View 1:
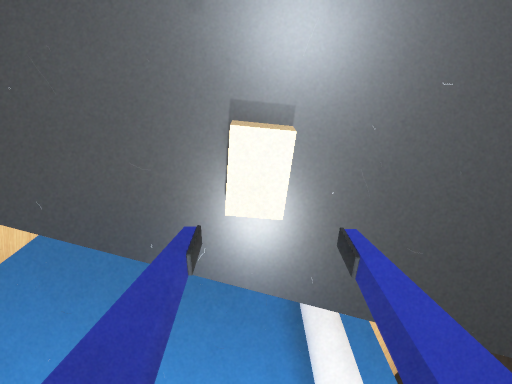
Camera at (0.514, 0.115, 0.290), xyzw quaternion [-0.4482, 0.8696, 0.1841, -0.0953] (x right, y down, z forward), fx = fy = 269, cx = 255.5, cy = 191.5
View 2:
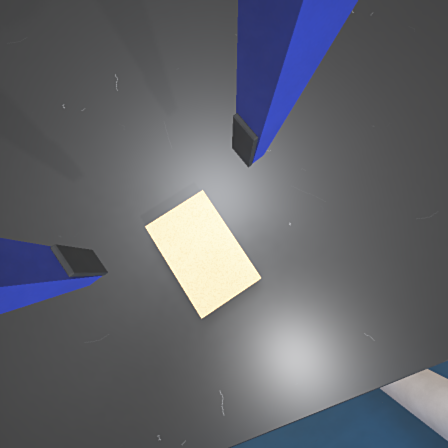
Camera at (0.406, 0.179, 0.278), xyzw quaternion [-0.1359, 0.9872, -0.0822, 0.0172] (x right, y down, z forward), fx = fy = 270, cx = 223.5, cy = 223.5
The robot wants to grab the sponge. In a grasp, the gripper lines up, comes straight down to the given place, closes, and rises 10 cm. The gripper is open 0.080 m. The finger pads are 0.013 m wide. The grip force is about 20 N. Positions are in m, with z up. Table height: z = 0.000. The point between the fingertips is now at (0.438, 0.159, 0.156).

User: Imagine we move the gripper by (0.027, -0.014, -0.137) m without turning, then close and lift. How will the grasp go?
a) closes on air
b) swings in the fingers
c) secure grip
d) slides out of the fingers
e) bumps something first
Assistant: c

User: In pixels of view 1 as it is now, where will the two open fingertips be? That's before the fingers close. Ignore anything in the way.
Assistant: (219, 134) and (299, 136)
